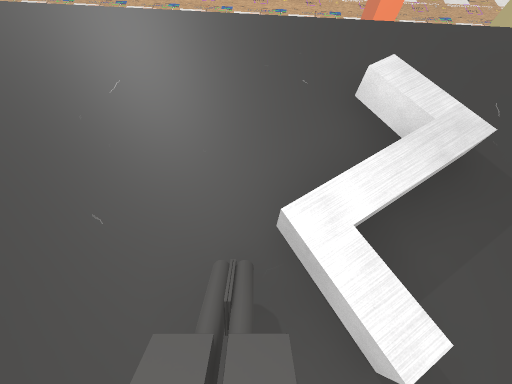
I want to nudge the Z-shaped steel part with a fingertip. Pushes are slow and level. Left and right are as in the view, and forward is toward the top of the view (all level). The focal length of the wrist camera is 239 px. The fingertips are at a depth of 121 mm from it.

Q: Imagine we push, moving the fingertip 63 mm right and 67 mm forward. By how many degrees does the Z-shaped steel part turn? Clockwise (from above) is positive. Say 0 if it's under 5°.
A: 15

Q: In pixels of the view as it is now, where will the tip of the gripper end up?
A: (338, 163)

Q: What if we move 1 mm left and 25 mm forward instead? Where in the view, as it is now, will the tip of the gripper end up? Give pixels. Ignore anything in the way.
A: (234, 226)
